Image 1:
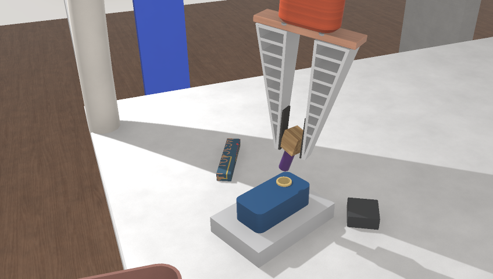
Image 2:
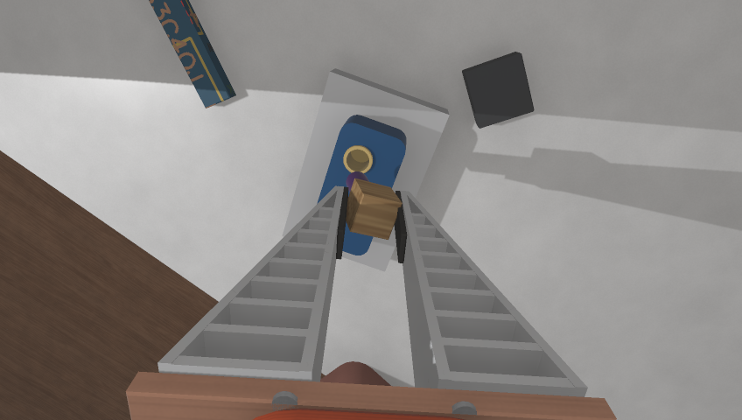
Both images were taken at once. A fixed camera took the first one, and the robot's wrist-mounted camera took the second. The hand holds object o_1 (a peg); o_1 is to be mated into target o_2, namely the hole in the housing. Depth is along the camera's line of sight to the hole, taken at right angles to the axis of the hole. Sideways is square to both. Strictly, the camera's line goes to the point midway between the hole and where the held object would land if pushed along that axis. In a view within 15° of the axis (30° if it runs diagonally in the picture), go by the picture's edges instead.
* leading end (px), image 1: (283, 168)
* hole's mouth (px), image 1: (284, 180)
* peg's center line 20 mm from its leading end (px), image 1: (289, 153)
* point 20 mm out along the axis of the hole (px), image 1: (284, 164)
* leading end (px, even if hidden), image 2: (356, 180)
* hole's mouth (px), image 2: (357, 160)
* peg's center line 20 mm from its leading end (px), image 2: (364, 195)
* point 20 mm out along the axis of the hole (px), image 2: (352, 172)
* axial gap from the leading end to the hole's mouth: 0.0182 m
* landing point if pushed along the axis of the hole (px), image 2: (360, 169)
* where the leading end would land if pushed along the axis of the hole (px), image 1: (283, 183)
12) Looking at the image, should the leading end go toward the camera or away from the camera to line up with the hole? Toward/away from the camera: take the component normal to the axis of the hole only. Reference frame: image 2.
toward
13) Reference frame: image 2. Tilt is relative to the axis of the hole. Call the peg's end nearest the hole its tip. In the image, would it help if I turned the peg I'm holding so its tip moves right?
Yes
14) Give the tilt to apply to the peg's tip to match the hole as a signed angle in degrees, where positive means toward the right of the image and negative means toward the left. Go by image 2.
+16°
